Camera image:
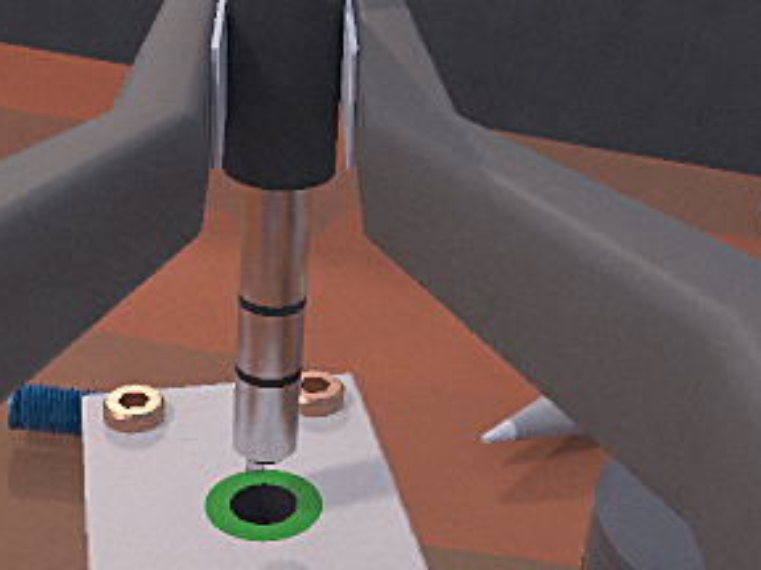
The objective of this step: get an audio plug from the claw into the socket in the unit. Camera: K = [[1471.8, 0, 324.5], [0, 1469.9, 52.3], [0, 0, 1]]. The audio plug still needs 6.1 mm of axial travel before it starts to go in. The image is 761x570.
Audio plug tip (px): (264, 451)
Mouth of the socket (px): (263, 504)
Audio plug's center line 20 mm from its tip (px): (273, 266)
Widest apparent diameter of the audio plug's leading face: 46 px
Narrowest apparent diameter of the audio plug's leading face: 26 px
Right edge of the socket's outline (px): (297, 504)
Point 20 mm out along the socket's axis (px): (265, 324)
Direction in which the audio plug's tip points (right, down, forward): [-0.06, 0.95, 0.32]
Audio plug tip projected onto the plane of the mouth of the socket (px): (264, 504)
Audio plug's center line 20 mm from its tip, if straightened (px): (265, 266)
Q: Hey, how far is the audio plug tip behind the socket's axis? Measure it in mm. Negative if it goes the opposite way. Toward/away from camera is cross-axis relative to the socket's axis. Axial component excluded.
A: 0
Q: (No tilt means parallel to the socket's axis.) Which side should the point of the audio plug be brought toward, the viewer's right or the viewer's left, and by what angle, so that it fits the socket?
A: The viewer's right, 2°
